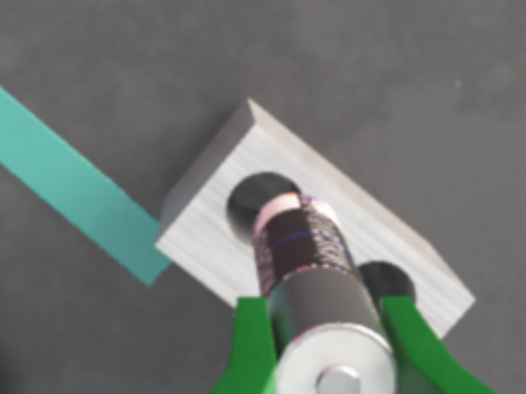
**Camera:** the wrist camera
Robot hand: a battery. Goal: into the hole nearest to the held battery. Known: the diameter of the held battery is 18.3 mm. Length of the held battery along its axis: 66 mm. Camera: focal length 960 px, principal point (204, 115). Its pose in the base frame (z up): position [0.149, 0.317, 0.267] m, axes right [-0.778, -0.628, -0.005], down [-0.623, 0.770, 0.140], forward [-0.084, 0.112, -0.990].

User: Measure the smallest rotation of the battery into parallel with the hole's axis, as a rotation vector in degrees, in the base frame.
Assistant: [3, 3, 0]
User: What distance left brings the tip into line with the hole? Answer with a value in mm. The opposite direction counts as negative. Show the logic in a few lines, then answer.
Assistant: Tip at (295, 234), hole at (266, 211)
Gap along the axis ≈ 21.6 mm
Pushed straight in, it lands at (287, 210)
Its miss has a component of 21.0 px right
Scale that way ≈ 4.31 px/mm
Offset = 21.0 / 4.31 = 4.9 mm
=> 4.9
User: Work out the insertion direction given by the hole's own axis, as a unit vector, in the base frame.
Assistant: [0.00, 0.00, -1.00]
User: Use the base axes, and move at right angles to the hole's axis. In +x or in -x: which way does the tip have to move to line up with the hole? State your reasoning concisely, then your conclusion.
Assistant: Move right ≈ -4.9 mm, along [-0.78, -0.63, 0.00]
Move down in the image ≈ 0.3 mm, along [-0.63, 0.78, 0.00]
x: -4.9 × -0.78 + 0.3 × -0.63 = 3.6 mm
=> +x
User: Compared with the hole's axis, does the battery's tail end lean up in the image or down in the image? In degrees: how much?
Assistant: down, 4°
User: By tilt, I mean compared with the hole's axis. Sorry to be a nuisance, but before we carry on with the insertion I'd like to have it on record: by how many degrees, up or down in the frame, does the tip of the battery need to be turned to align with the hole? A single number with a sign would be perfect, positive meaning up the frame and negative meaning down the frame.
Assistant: -4°
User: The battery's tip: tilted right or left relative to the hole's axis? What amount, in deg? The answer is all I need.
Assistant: 0°
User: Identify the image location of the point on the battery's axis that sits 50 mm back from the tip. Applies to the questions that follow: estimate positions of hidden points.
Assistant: (324, 338)
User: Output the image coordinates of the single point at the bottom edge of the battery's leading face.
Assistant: (294, 275)
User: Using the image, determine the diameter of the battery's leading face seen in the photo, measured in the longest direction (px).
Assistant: 87 px
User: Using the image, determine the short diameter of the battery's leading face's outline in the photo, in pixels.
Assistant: 82 px
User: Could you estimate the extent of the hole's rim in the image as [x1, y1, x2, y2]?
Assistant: [225, 171, 306, 250]
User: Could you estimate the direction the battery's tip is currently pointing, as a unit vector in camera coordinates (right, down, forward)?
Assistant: [0.00, -0.21, 0.98]
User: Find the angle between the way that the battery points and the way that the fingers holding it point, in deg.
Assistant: 0°
